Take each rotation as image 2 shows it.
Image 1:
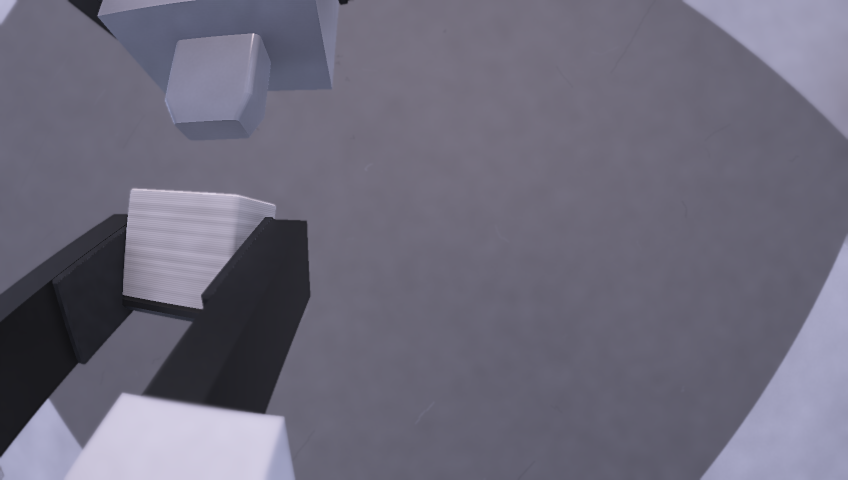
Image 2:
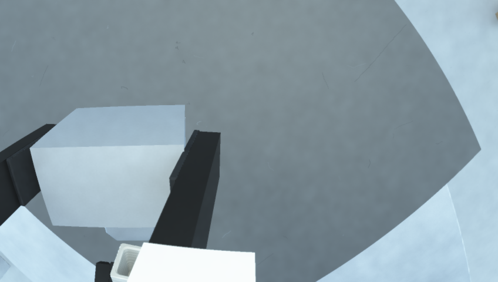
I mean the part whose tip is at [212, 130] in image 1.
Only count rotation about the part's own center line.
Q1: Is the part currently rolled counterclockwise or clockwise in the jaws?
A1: Counterclockwise
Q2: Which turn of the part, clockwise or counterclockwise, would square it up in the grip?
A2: Clockwise
